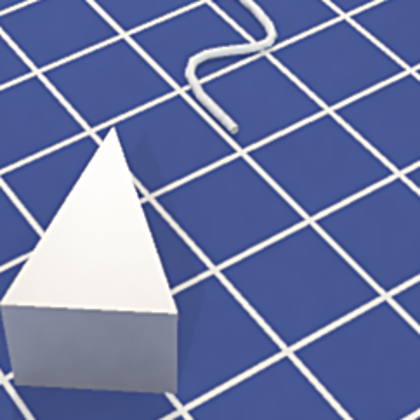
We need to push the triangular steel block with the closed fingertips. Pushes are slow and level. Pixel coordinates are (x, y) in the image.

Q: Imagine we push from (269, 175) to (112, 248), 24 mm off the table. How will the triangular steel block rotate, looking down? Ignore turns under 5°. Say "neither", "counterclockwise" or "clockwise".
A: counterclockwise
